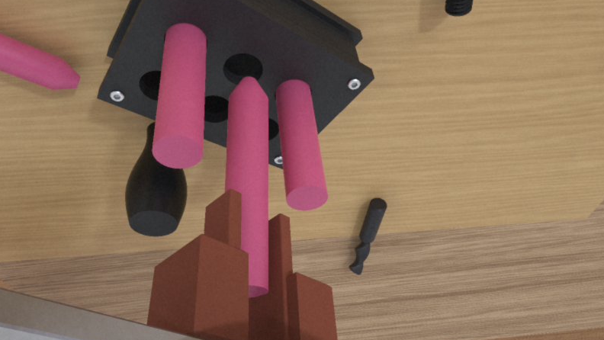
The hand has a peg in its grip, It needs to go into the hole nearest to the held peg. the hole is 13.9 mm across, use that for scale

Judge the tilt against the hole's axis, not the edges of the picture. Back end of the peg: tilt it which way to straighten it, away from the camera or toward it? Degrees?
Toward the camera, 10°

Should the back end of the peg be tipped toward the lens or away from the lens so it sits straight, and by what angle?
Toward the lens, 10°

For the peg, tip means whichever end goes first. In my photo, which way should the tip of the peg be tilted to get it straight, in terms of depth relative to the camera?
Away from the camera

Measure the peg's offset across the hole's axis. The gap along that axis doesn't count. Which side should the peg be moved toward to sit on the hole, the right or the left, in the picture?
left

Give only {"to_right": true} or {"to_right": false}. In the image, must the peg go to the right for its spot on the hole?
{"to_right": false}

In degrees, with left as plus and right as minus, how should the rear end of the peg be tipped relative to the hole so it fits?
-3°

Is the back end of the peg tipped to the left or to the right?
left

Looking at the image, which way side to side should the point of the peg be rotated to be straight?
Left
